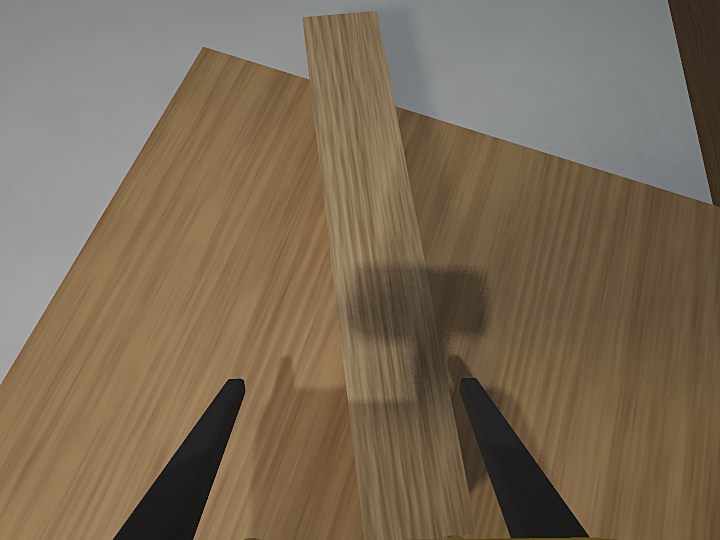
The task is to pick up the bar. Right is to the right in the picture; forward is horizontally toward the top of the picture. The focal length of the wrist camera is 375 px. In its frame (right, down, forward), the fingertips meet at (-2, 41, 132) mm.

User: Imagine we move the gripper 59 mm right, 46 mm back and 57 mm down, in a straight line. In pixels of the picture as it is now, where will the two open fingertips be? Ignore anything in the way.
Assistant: (398, 487) and (559, 485)

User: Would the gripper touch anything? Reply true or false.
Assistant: true

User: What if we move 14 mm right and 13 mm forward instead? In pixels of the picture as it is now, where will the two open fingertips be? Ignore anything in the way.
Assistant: (287, 349) and (495, 348)

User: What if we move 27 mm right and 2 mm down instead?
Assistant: (322, 385) and (533, 384)

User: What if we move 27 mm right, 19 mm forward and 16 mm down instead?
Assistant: (326, 336) and (511, 335)

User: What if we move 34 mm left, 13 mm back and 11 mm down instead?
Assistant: (158, 421) and (364, 419)

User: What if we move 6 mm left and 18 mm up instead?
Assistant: (209, 387) and (458, 385)

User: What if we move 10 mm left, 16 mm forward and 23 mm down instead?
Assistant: (239, 346) and (418, 345)

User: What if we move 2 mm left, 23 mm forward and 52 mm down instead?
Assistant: (273, 335) and (424, 334)
